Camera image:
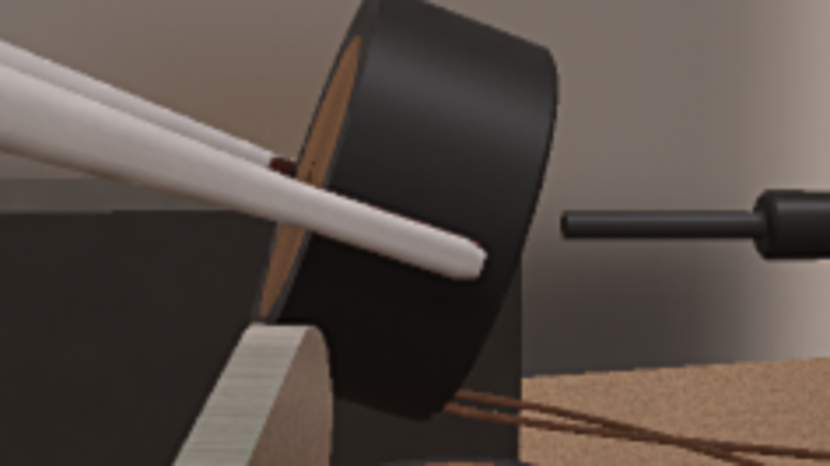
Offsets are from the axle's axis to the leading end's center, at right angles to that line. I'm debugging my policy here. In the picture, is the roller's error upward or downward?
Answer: Downward
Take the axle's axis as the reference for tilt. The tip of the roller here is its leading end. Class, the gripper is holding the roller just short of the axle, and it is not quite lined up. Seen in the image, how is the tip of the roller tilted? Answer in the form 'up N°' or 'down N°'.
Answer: down 18.8°
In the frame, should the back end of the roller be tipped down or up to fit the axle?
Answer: down
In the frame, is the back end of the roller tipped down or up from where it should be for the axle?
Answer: up
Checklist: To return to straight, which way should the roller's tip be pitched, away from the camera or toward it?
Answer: The tip should be pitched 2.0° toward the camera.
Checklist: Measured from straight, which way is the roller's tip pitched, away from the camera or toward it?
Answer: The tip is pitched 2.0° away from the camera.
